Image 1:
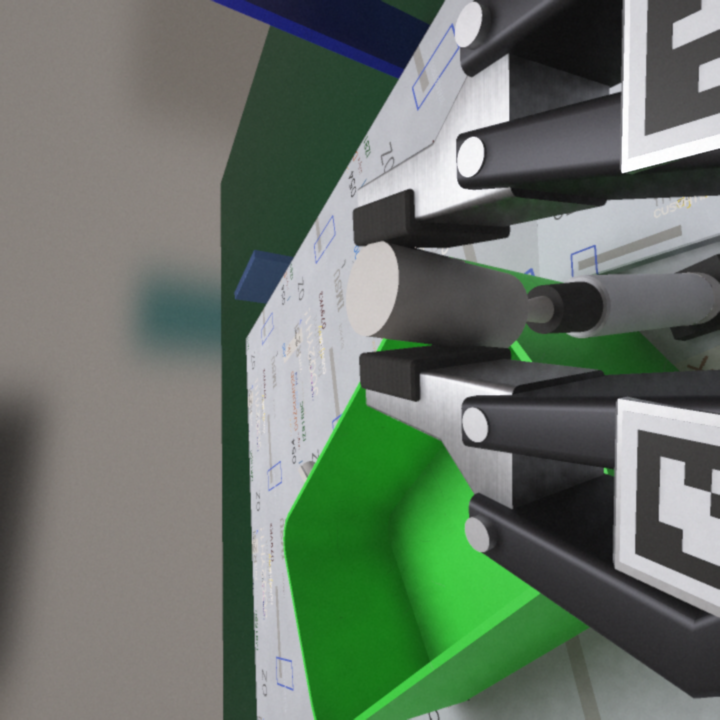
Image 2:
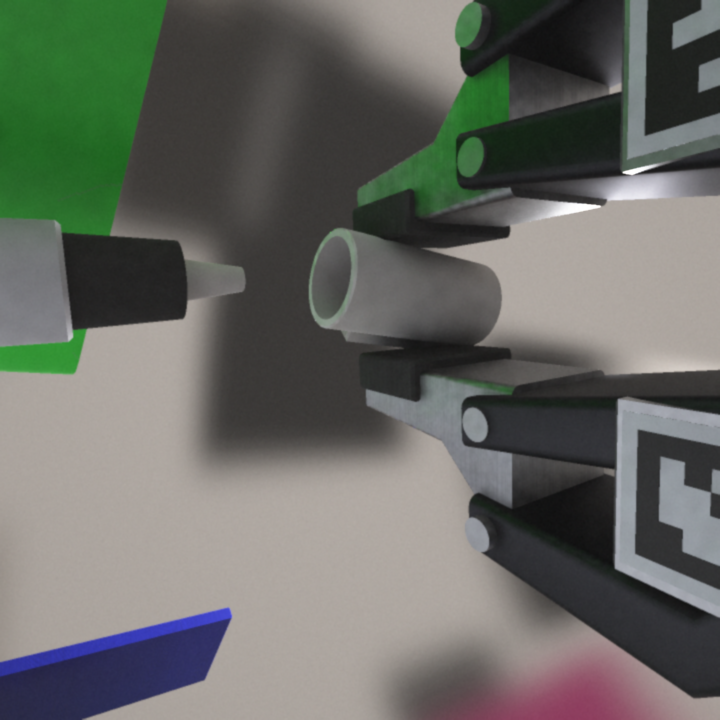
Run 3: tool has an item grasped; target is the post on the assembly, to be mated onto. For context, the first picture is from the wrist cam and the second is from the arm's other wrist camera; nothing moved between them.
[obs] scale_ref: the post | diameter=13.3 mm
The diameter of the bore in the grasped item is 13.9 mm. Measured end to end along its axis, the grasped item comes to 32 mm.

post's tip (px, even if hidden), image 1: (514, 311)
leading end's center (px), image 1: (496, 312)
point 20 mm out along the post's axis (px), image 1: (450, 316)
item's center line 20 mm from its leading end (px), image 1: (422, 298)
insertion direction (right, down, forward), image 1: [0.85, -0.10, 0.51]
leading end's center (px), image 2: (330, 278)
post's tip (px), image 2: (241, 279)
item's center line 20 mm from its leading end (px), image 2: (424, 296)
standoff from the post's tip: 12.9 mm
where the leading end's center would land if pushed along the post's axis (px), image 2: (254, 279)
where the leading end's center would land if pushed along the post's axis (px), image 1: (537, 309)
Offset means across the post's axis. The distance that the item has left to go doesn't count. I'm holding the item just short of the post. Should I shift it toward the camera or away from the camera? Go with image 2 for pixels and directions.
I should shift it away from the camera.
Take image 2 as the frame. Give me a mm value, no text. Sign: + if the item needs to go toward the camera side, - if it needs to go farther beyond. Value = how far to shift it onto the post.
-6.5
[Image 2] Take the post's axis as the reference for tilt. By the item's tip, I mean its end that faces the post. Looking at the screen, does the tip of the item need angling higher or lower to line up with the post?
Lower
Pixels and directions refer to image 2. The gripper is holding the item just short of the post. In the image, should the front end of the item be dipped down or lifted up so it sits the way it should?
down
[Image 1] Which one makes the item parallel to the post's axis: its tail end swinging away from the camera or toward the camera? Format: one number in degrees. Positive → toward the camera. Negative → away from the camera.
-1
